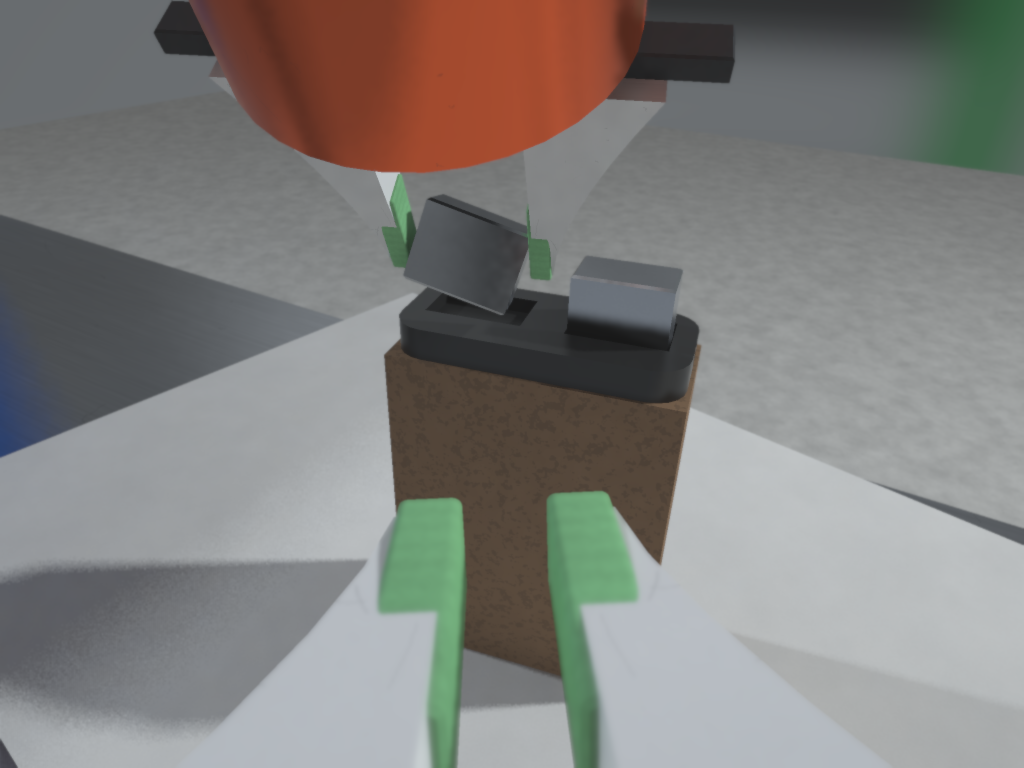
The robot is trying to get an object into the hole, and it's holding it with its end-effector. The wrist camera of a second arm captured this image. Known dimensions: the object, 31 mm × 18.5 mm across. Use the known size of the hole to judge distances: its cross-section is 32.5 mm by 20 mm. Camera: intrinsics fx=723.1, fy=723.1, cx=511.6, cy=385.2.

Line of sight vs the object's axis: 76.5°

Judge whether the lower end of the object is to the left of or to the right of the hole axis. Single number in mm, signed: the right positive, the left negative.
-7

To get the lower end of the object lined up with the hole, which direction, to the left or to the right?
Right

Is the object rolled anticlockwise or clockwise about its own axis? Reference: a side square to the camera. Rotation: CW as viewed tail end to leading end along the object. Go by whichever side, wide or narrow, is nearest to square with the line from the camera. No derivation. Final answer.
Clockwise
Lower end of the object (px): (458, 291)

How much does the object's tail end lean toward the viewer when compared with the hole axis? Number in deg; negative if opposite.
-10.0

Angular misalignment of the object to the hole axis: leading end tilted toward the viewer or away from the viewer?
Toward

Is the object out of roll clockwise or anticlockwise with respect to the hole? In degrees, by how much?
Anticlockwise, 8.9°
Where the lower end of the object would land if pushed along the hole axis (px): (459, 332)
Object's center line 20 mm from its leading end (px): (480, 227)

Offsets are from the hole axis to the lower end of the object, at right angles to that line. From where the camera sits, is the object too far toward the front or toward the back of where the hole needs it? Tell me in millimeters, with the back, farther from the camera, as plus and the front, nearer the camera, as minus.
-19 mm

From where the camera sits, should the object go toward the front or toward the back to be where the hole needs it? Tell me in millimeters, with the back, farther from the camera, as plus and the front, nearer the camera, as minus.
+19 mm
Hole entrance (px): (482, 305)

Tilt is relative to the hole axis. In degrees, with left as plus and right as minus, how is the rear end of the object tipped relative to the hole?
-18.8°

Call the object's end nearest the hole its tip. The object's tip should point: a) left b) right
b
